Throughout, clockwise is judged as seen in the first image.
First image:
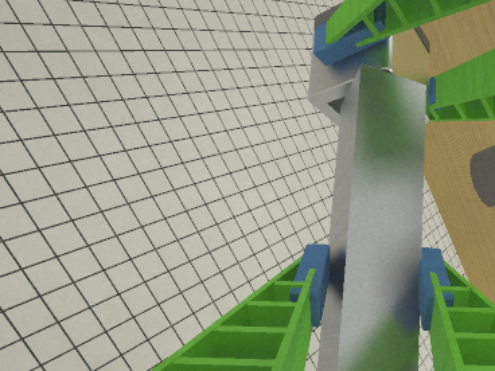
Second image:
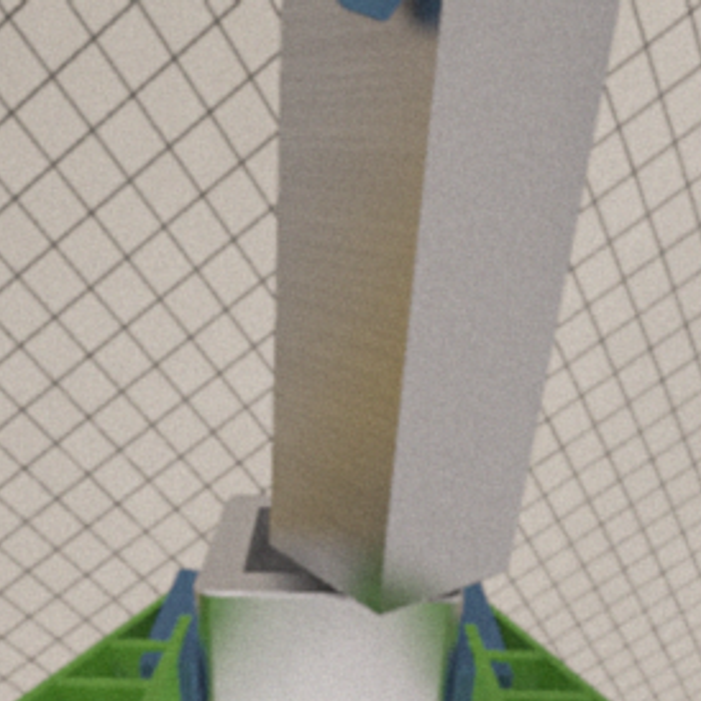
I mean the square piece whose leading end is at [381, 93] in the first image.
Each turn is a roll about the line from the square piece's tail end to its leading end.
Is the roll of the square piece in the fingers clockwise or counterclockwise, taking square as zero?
Clockwise
